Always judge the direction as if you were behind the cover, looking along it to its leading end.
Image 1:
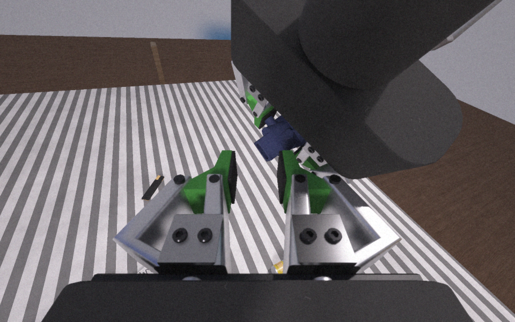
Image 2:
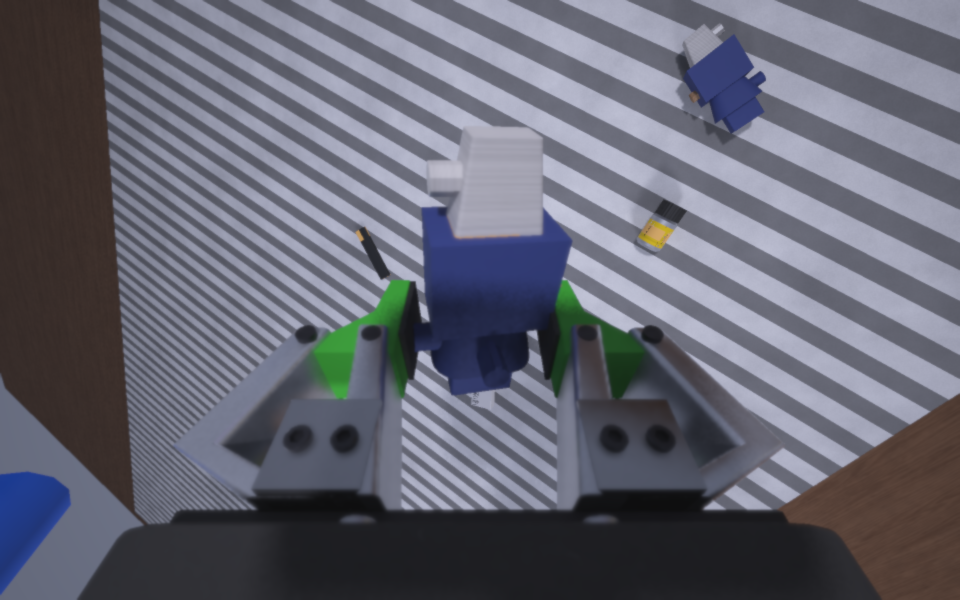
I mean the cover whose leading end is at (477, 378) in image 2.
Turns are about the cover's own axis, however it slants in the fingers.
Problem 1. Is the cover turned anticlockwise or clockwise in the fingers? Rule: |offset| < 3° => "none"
Anticlockwise
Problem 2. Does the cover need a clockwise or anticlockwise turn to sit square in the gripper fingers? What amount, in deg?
Clockwise, 13°
